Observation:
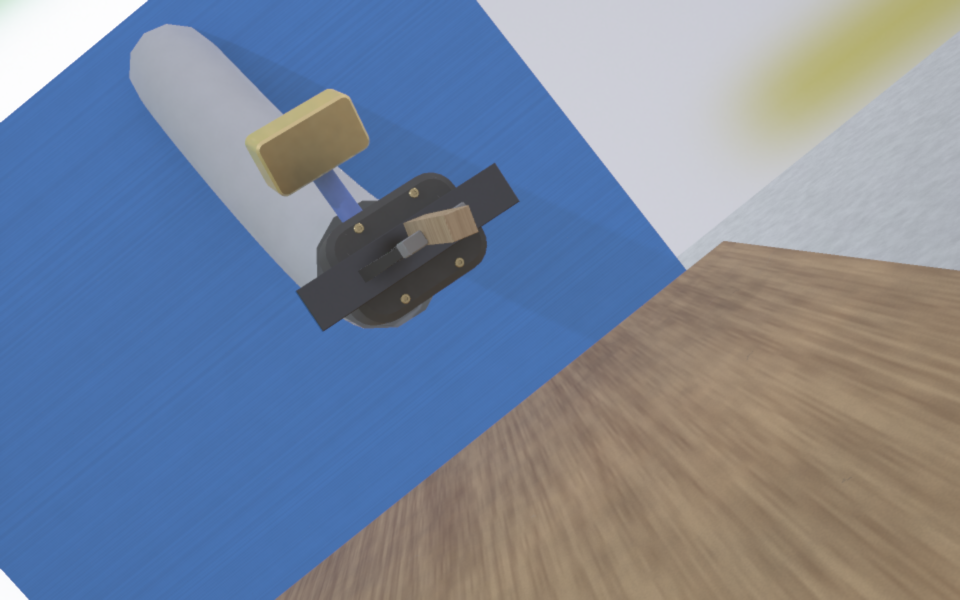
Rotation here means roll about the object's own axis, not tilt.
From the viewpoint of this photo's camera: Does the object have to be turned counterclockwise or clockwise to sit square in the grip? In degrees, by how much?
counterclockwise, 11°
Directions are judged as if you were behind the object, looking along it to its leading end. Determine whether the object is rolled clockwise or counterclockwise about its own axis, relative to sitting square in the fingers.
counterclockwise
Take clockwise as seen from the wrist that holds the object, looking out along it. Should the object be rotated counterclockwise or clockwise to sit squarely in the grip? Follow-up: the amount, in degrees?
clockwise, 11°
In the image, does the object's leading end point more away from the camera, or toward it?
toward
